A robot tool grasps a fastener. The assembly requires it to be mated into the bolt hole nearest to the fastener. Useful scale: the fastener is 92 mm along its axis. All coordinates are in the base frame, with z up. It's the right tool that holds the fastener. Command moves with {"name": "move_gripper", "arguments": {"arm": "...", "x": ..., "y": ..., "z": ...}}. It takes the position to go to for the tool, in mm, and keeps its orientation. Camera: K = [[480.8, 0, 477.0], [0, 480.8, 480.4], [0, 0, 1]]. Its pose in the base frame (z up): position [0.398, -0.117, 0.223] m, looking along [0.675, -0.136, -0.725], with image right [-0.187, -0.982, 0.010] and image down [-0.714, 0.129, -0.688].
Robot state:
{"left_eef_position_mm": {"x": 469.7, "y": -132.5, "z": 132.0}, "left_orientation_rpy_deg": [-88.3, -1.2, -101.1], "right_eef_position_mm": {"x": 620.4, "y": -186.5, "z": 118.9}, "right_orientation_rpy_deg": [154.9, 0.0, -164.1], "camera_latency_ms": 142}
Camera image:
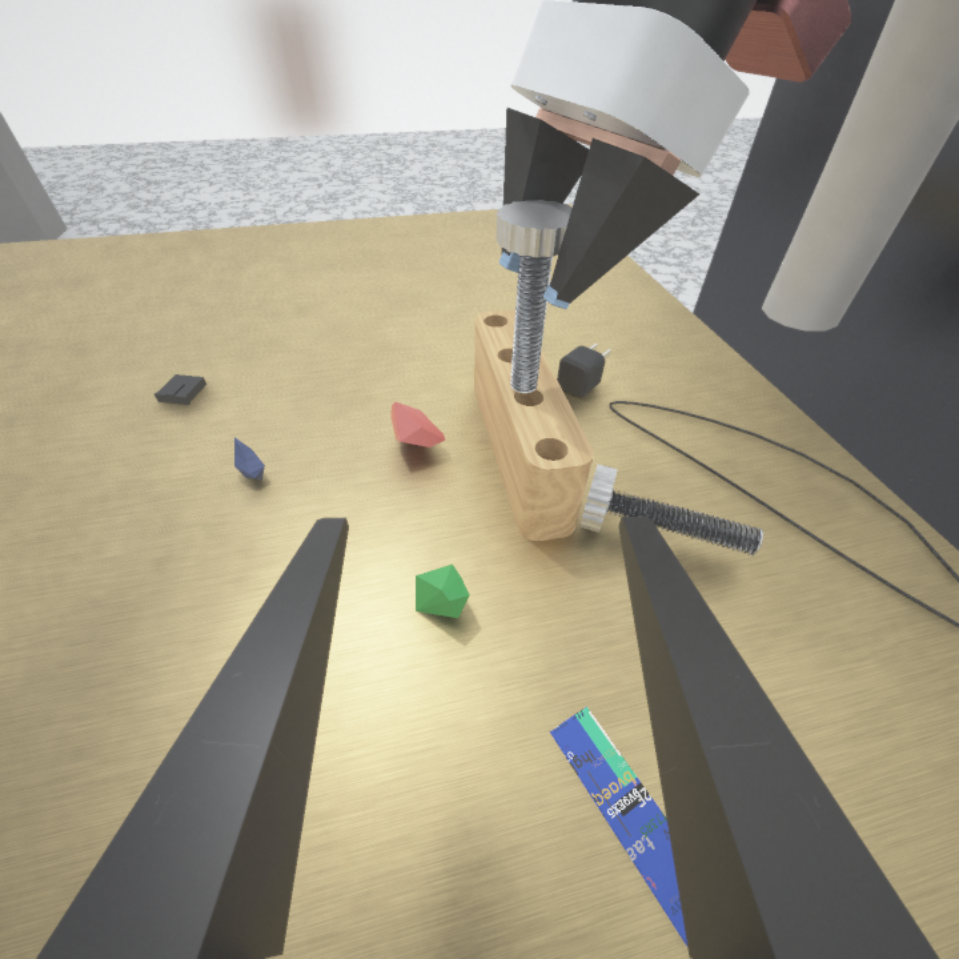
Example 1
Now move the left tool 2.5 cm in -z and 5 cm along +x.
{"name": "move_gripper", "arguments": {"arm": "left", "x": 519.7, "y": -132.5, "z": 107.0}}
